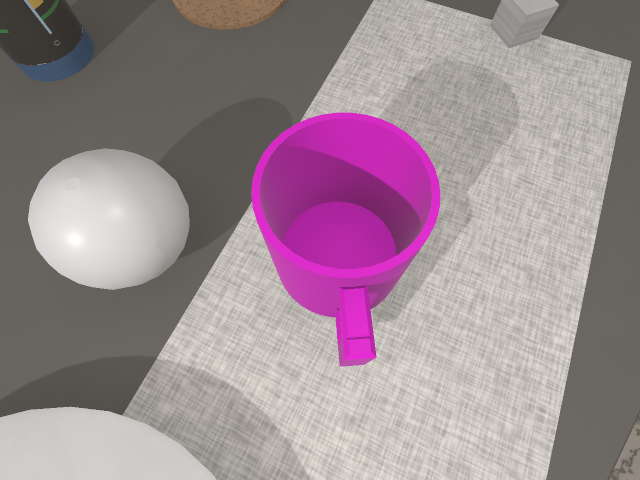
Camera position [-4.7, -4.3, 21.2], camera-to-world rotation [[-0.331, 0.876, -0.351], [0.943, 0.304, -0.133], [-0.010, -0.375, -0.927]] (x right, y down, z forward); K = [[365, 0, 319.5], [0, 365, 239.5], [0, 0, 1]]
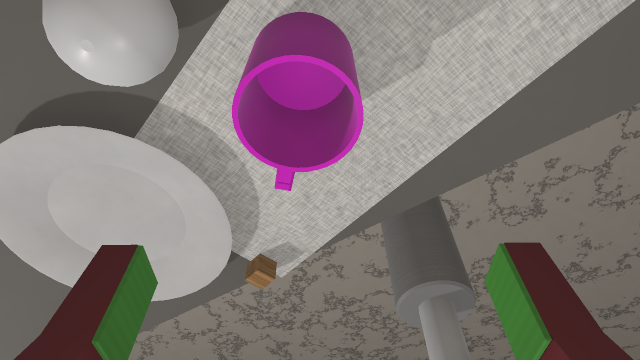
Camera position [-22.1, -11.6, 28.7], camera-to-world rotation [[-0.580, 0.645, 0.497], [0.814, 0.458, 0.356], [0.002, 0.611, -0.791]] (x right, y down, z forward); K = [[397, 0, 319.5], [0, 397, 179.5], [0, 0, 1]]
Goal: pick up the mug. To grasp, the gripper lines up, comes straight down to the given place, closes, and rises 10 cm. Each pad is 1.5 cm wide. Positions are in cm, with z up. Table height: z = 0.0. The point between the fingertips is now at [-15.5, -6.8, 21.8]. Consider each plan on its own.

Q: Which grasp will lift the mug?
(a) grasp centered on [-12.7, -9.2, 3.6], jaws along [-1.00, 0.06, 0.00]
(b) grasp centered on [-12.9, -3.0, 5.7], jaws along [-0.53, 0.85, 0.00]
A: (b)

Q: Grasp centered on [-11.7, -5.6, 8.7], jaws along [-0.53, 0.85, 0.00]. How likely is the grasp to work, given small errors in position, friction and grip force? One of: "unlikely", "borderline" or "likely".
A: unlikely

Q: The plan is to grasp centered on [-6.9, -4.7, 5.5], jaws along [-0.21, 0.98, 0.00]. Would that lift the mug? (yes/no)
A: yes

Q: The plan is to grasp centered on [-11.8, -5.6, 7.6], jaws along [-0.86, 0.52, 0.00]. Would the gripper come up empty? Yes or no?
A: No

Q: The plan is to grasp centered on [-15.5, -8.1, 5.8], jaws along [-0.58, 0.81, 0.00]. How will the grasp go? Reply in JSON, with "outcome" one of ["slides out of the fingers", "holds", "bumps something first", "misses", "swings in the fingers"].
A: {"outcome": "slides out of the fingers"}

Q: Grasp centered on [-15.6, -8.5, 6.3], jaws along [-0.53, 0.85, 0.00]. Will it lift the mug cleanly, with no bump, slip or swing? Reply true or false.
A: false

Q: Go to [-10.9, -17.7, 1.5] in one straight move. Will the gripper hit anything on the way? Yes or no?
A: Yes

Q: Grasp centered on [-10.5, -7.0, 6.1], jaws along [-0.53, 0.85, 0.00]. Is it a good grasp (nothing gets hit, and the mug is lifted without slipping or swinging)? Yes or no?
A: No

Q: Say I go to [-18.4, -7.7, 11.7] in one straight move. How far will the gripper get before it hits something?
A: All the way

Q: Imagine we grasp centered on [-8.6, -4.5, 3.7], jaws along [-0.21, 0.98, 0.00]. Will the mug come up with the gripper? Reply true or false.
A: true
